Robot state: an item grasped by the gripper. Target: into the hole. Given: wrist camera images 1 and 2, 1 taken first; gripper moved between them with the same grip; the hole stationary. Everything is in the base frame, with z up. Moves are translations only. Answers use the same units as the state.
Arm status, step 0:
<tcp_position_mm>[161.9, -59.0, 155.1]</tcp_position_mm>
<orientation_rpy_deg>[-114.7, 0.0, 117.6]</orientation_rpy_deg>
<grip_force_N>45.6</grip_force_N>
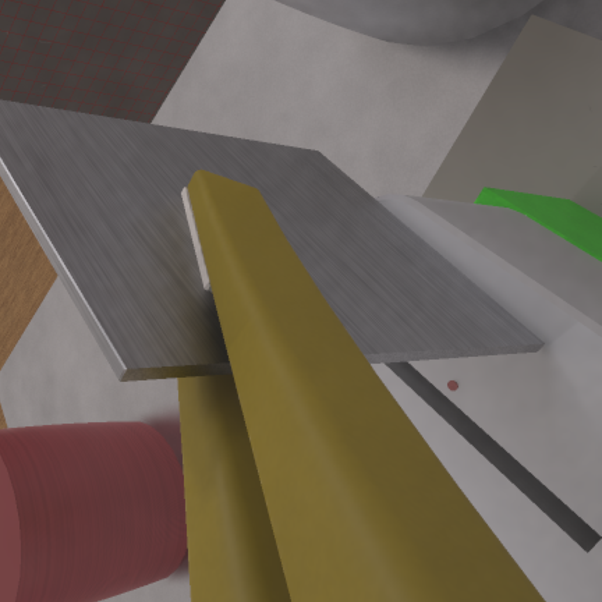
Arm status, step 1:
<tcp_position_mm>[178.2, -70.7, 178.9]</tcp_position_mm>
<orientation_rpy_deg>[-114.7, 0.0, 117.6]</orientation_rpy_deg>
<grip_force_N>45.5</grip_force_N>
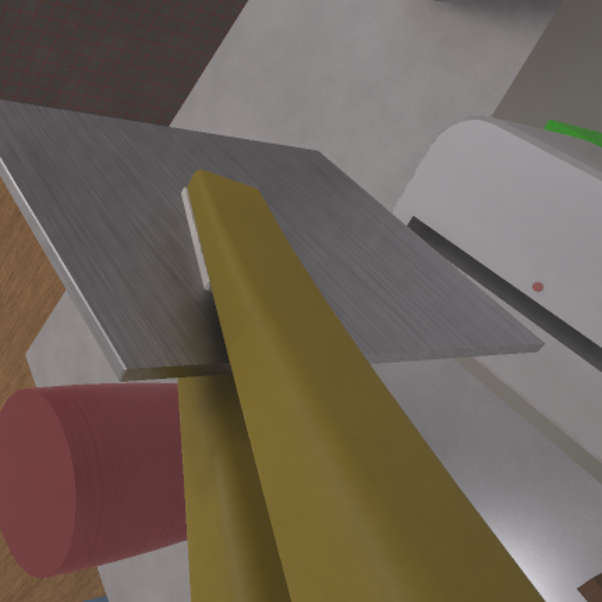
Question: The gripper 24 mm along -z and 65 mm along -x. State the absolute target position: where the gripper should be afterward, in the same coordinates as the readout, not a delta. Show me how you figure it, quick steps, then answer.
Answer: Now at [178.2, -70.7, 178.9]
Move by [-65.0, 0.0, -24.0]
x: 178.2 - 65.0 = 113.2
y: -70.7 + 0.0 = -70.7
z: 178.9 - 24.0 = 154.9
Answer: [113.2, -70.7, 154.9]

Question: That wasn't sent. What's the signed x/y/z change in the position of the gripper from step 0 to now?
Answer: [16.3, -11.7, 23.8]

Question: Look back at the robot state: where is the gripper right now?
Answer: [178.2, -70.7, 178.9]
